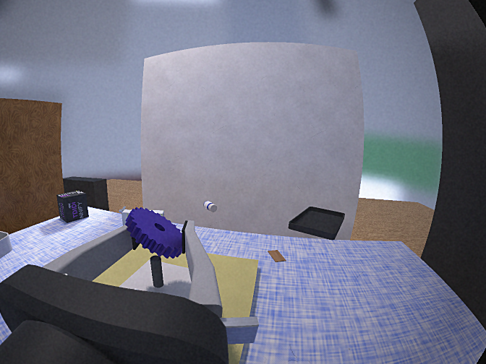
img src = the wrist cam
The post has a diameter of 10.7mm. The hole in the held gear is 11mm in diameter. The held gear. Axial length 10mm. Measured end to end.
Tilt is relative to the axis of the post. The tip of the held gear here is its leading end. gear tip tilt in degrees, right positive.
-33
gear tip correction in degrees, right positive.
33
